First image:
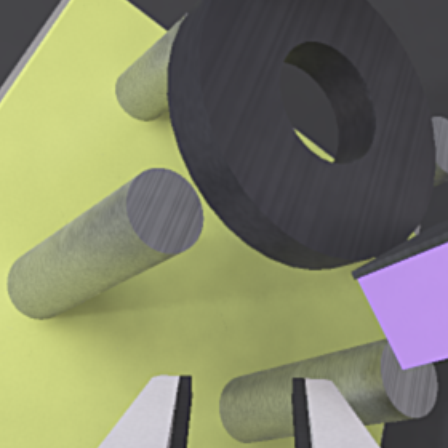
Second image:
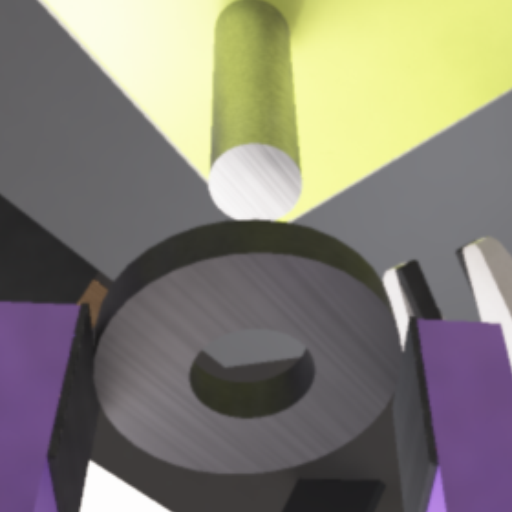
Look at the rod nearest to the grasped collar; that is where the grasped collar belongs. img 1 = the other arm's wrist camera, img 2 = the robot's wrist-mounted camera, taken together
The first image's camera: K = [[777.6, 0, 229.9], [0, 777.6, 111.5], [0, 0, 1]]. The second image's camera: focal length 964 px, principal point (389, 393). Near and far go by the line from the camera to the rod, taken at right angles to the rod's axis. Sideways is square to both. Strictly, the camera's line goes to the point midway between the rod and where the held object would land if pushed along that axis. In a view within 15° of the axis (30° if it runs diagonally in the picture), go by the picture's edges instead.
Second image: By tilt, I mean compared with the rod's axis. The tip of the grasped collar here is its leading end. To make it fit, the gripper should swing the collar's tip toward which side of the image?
Right

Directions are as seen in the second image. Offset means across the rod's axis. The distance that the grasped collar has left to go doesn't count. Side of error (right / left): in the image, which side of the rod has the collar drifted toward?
Left

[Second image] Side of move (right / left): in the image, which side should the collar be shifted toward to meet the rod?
Right

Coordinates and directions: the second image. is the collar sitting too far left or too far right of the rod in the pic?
too far left

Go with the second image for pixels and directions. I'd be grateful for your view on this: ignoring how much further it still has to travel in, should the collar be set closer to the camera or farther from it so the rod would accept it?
closer

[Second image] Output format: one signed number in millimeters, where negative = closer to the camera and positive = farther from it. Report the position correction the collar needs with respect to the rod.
-1.2

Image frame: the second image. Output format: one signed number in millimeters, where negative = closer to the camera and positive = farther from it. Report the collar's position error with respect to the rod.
1.2
